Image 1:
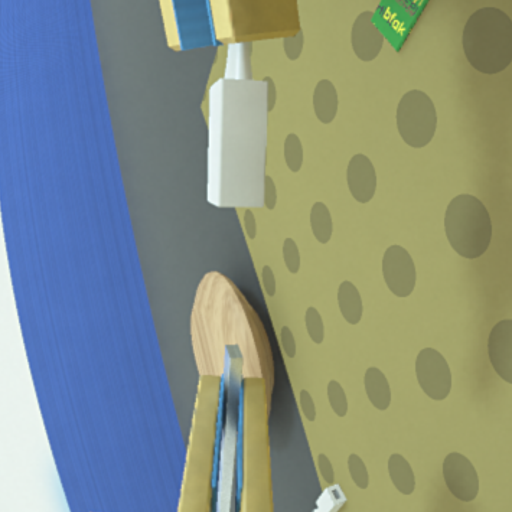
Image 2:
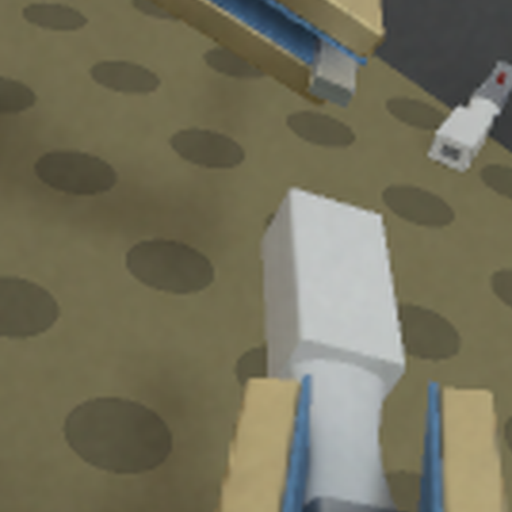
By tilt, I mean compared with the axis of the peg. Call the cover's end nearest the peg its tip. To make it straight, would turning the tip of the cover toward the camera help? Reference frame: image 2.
No

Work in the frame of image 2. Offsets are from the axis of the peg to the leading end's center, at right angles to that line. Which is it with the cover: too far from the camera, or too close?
Too close to the camera, 2 mm.

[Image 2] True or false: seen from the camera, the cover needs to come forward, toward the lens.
False

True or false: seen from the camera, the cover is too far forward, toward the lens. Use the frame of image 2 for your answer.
True

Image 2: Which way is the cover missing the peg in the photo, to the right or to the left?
It's missing it to the right.

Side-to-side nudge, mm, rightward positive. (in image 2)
-1 mm

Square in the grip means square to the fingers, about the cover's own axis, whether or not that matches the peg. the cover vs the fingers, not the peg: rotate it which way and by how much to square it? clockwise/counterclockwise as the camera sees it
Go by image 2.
counterclockwise, 24°

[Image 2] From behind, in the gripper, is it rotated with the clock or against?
with

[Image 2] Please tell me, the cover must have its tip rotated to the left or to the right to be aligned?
To the right.

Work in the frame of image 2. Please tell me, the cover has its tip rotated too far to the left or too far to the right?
Too far to the left.

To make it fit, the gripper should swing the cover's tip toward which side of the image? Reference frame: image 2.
Right
